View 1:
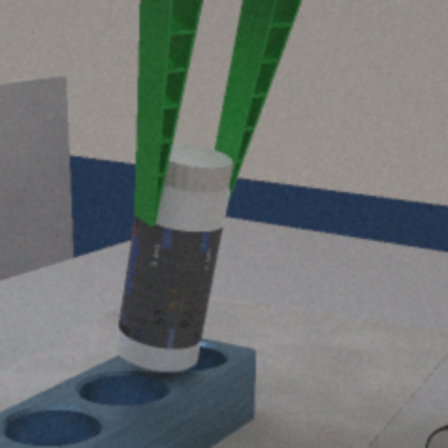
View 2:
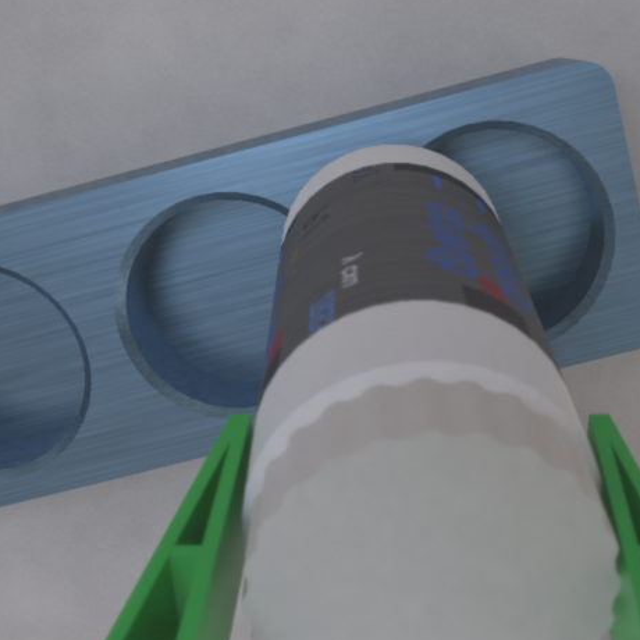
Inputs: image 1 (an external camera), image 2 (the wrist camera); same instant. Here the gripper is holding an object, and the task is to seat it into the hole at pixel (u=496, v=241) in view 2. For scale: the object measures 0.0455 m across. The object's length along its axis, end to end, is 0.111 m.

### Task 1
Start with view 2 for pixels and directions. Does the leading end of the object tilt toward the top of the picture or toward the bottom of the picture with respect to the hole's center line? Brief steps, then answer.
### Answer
Leading end at (392, 248)
50 mm back along its center line: (405, 355)
If it were straight, that would be at (384, 306)
The difference has a component of 50.6 px toward the bottom of the picture
At about 5.88 px/mm, that's 50.6 / 5.88 = 8.6 mm
Its rear end leans asin(8.6 / 50) = 10° that way, so its leading end points toward the top of the picture
Final answer: up
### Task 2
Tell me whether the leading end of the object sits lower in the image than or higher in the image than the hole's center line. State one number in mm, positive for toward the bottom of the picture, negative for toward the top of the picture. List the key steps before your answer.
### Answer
Leading end at (392, 248), hole at (496, 241)
Gap along the axis ≈ 5.4 mm
Pushed straight in, it lands at (392, 243)
Its miss has a component of 2.2 px toward the bottom of the picture
Scale that way ≈ 4.62 px/mm
Offset = 2.2 / 4.62 = 0.5 mm
Final answer: 0.5
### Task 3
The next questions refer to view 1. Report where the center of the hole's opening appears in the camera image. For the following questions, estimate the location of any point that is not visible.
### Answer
(184, 355)
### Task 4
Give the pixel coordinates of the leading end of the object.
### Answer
(155, 355)
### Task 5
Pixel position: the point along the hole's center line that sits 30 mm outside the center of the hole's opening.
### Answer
(184, 303)
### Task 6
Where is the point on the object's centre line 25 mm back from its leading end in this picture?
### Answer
(163, 313)
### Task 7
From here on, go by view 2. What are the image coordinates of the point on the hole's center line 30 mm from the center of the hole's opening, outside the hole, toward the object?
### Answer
(507, 270)
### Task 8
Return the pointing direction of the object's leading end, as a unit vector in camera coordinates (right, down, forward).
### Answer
[-0.07, -0.40, 0.91]
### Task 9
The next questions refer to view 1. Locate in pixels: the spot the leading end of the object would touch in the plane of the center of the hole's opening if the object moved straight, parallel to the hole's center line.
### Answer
(155, 364)
